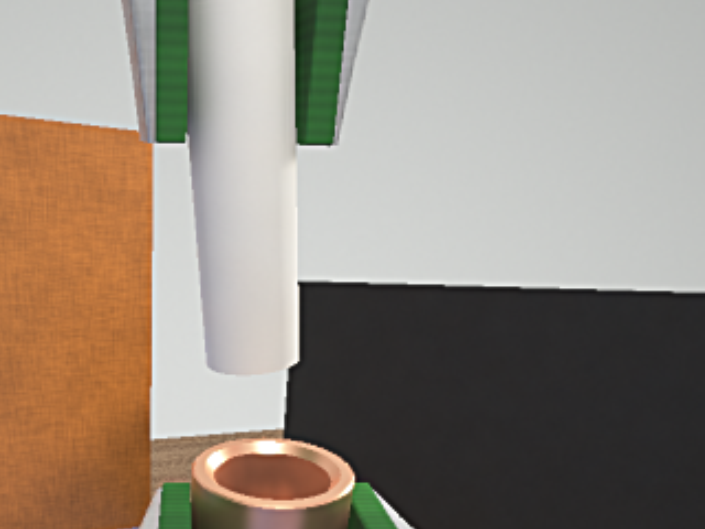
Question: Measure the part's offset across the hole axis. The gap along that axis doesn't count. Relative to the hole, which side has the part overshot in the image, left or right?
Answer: Left

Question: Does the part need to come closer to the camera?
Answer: Yes.

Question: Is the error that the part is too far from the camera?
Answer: Yes

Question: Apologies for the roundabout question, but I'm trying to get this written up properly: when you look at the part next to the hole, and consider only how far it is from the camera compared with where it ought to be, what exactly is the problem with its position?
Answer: It's too far from the camera

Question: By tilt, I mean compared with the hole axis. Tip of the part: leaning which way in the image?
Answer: Right

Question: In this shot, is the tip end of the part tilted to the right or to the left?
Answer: It's tilted to the right.

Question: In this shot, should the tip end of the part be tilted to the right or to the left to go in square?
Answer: It should be tilted to the left.
